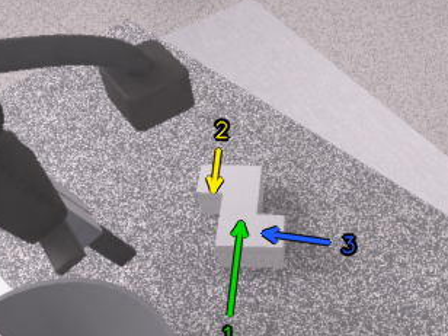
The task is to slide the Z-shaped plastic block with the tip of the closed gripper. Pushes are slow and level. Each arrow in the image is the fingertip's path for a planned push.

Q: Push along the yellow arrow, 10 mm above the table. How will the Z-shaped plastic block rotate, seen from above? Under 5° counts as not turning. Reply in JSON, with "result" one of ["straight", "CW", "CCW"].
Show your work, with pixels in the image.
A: The push goes from [218, 150] to [213, 190].
In the image, it goes mostly down.
The center of mass is at [241, 214].
The push's line passes left of the center of mass.
Pushing down, left of the center of mass, turns it counterclockwise.
Answer: {"result": "CCW"}
